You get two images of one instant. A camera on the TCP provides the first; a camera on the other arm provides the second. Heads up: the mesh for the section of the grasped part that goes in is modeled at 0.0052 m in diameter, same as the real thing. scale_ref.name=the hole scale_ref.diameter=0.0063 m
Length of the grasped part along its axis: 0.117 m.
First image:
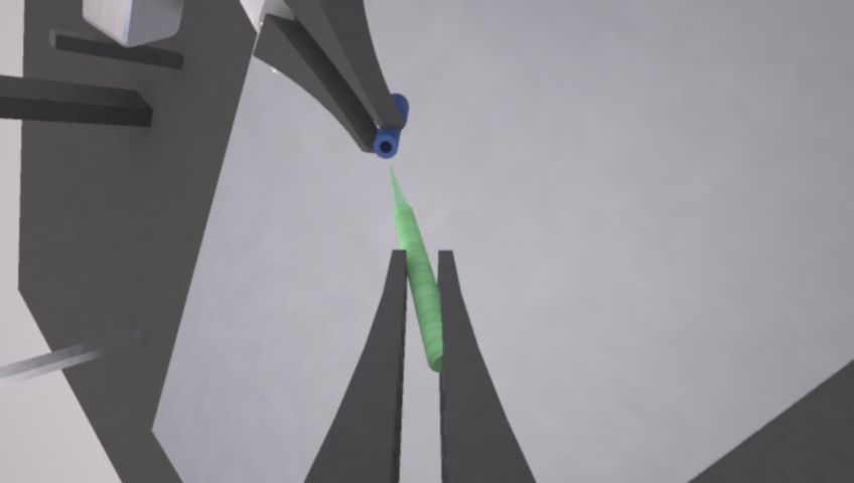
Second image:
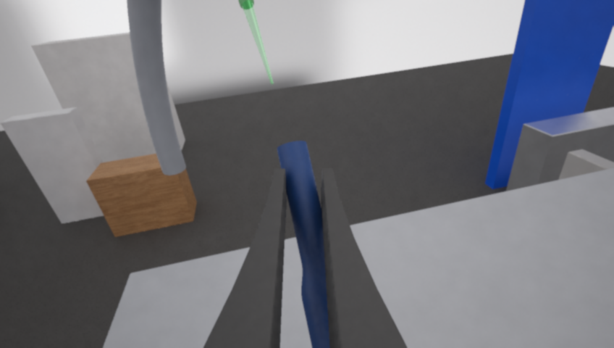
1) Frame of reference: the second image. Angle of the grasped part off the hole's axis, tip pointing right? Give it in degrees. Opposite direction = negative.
5
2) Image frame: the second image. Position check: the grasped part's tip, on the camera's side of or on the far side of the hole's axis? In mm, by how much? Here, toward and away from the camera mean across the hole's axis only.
Far side, 4 mm
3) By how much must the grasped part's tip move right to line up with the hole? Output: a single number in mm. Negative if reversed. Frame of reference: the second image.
2
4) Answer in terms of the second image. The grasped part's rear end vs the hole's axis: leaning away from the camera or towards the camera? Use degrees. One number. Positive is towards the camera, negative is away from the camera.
-8
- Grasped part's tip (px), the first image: [390, 167]
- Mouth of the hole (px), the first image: [385, 147]
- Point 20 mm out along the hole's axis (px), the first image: [382, 160]
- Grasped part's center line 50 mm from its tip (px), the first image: [404, 218]
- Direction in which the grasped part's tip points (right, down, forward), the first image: [-0.17, -0.49, 0.85]
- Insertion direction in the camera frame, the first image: [0.00, -0.49, 0.87]
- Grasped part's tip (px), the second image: [272, 83]
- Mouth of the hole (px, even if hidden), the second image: [291, 145]
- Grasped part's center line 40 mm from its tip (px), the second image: [249, 13]
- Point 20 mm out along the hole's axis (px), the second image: [281, 100]
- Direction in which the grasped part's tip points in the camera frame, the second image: [0.29, 0.91, -0.29]
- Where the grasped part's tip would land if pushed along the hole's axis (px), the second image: [286, 149]
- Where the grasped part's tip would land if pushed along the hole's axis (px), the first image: [394, 147]
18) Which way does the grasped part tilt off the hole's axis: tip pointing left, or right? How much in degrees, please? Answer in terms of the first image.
Left, 9 degrees
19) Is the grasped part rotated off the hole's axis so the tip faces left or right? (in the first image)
Left
